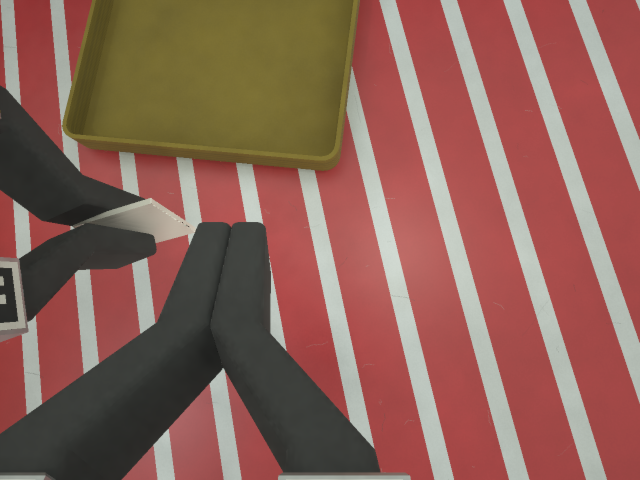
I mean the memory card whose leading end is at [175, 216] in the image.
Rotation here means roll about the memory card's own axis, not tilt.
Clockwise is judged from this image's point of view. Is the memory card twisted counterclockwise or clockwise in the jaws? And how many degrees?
clockwise, 15 deg

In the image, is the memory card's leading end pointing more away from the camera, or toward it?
toward

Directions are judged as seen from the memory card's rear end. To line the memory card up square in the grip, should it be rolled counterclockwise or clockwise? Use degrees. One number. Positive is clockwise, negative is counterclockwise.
15

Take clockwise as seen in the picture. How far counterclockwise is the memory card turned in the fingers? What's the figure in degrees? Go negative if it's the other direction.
-15
